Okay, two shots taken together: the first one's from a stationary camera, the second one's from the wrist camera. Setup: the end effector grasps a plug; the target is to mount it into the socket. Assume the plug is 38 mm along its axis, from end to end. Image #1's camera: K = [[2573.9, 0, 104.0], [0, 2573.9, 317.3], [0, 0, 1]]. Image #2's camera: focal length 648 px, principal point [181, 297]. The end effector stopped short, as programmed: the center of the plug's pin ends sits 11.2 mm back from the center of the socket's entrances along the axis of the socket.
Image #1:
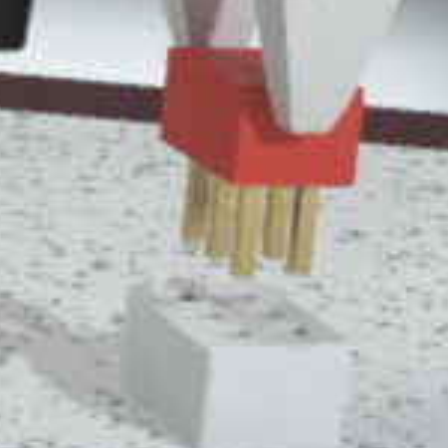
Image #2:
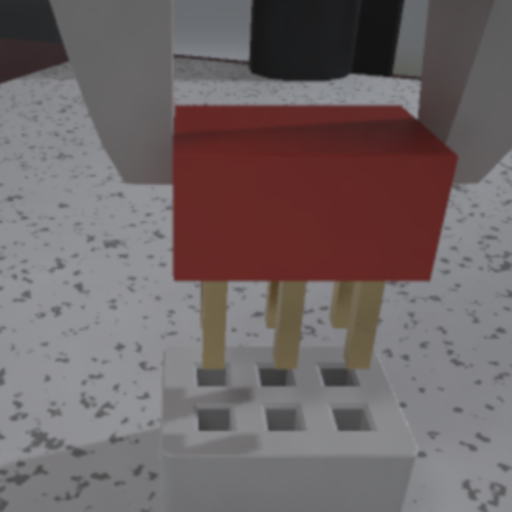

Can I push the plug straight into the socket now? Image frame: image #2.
Yes. It's lined up and straight, so slide it straight in.
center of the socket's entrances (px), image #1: [236, 312]
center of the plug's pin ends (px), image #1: [244, 257]
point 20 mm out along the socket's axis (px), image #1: [246, 214]
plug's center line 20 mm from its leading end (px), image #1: [254, 158]
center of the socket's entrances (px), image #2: [278, 394]
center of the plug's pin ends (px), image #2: [279, 341]
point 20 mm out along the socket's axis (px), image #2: [288, 301]
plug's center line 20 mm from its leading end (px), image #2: [289, 238]
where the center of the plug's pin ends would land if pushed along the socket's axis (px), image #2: [274, 391]
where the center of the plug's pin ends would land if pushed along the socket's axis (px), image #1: [239, 311]
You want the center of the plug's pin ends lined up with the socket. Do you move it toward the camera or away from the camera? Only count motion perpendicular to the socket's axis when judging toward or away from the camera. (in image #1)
toward
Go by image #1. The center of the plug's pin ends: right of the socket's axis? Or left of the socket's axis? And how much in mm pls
0.4 mm right
